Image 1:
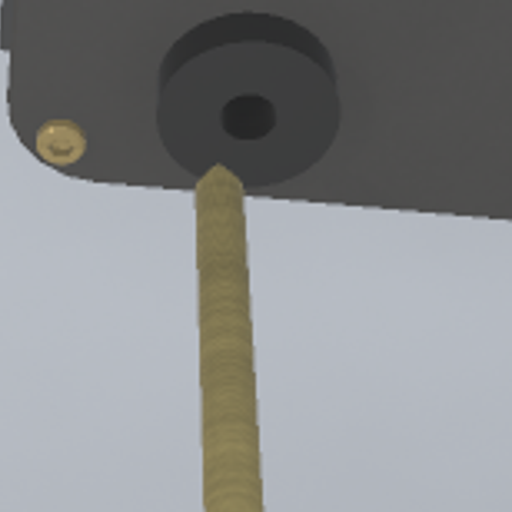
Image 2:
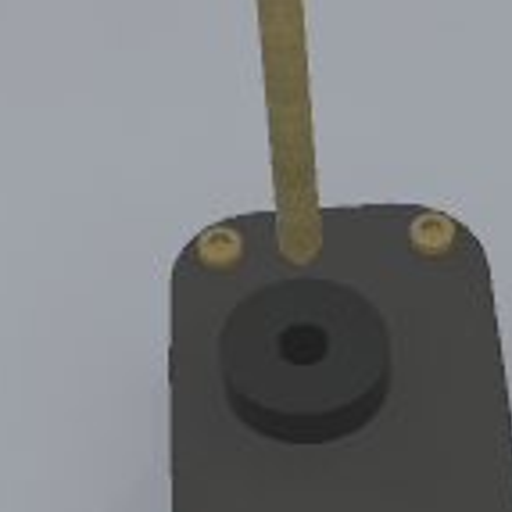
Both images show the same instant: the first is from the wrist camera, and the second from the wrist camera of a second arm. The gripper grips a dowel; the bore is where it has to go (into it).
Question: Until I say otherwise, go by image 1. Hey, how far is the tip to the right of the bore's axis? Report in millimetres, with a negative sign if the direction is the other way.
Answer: -3

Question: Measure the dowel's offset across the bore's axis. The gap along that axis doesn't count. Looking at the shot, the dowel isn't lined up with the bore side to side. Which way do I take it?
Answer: Right

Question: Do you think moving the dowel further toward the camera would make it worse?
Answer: Yes

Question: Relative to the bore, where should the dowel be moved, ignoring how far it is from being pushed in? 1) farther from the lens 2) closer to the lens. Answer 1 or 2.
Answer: 1

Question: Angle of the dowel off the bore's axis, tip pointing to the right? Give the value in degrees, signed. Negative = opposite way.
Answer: 0

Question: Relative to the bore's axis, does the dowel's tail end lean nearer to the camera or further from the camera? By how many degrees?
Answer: 0°

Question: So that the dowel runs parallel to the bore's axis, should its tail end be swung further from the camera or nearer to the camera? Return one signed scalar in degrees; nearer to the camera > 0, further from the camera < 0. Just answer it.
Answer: 0

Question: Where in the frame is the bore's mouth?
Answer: x=248, y=117

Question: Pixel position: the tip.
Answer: x=218, y=171

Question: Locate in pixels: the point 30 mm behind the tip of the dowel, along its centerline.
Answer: x=230, y=431

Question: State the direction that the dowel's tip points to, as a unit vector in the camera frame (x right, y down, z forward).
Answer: [-0.02, -0.66, 0.75]

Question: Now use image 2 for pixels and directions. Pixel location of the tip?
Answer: x=301, y=259

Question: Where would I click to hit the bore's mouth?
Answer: x=303, y=344

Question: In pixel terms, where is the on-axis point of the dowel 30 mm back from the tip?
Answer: x=282, y=39

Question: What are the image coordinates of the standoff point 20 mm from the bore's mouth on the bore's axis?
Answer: x=291, y=206

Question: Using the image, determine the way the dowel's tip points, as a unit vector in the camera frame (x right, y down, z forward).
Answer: [0.10, 0.81, 0.58]

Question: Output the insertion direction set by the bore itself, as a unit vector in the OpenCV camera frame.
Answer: [0.10, 0.81, 0.58]

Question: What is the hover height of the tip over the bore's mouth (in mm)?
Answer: 9 mm

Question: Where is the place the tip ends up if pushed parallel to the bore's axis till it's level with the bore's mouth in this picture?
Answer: x=306, y=319

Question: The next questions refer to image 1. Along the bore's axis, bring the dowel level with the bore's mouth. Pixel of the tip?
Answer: x=215, y=110
